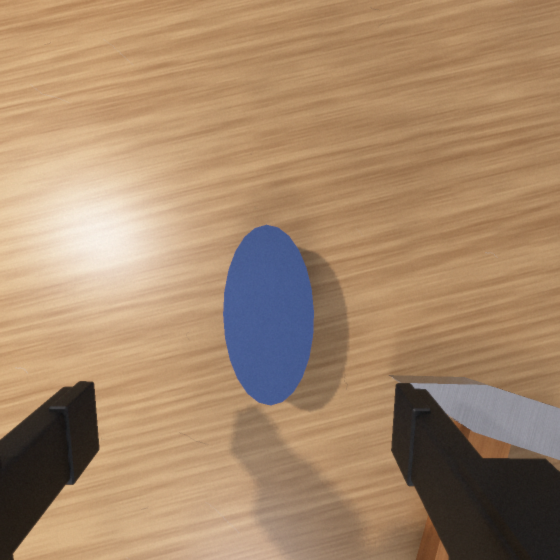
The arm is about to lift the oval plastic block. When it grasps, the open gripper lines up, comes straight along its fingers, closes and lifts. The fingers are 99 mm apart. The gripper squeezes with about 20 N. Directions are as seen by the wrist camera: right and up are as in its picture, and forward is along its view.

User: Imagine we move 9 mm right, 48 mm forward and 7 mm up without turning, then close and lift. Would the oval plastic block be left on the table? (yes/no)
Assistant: yes
